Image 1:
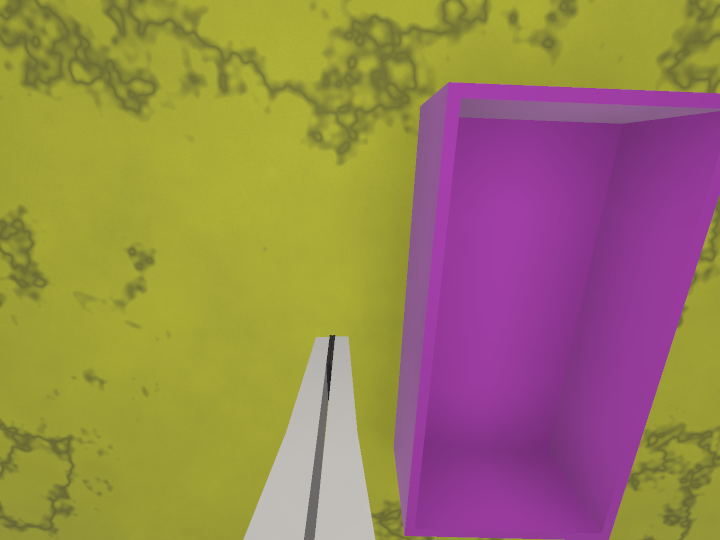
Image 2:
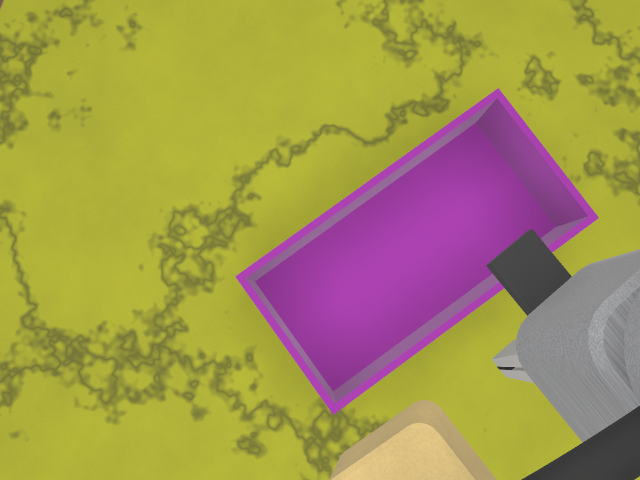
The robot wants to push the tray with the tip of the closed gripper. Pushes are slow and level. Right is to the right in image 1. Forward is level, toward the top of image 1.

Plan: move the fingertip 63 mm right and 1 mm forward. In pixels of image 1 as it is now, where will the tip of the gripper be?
(502, 349)

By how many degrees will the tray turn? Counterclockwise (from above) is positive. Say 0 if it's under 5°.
0
